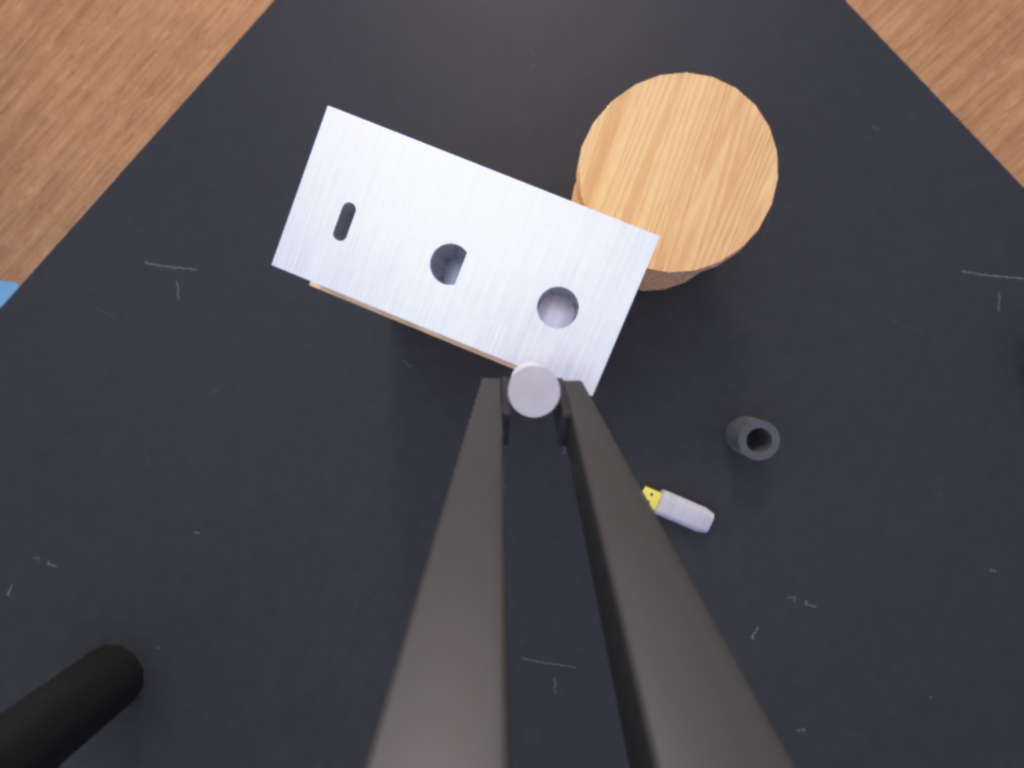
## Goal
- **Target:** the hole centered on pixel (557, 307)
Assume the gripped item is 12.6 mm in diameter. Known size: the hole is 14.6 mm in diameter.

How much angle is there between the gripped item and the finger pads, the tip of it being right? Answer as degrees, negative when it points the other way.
4
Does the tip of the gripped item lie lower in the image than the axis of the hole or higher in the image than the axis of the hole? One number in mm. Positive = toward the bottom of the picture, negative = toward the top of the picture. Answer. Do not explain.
25.1
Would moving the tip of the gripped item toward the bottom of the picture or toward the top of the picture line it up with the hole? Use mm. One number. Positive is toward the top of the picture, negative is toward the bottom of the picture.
25.1
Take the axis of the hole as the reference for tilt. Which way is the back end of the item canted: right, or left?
It's canted right.
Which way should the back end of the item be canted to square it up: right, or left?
It should be canted left.
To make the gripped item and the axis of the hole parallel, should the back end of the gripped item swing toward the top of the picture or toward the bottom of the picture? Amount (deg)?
0°
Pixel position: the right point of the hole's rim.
[578, 307]
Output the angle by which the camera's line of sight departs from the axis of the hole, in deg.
6°
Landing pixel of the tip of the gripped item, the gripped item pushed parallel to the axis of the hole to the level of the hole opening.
[529, 379]
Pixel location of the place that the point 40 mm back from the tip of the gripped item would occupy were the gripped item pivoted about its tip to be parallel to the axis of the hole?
[524, 388]
